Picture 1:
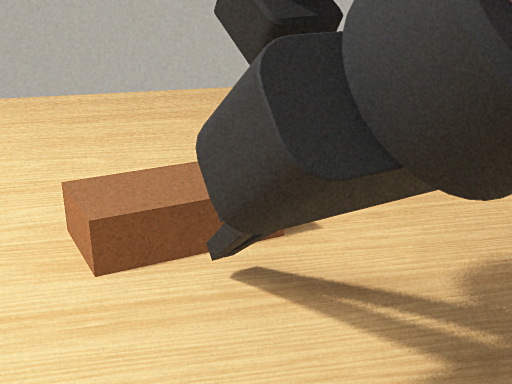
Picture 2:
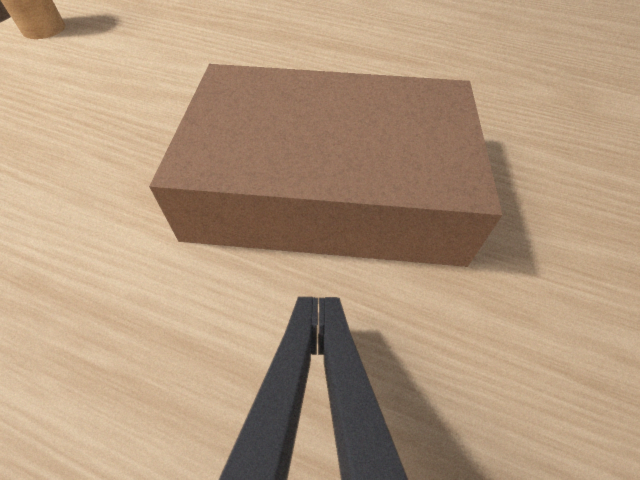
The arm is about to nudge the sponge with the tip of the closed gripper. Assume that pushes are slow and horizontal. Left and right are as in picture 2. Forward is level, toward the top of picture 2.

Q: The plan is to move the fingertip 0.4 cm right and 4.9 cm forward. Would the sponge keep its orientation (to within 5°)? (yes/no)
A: yes

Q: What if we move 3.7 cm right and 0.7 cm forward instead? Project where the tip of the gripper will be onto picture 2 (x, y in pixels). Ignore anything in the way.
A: (441, 289)

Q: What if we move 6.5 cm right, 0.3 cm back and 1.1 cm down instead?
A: (528, 335)

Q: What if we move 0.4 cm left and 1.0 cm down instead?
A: (304, 324)
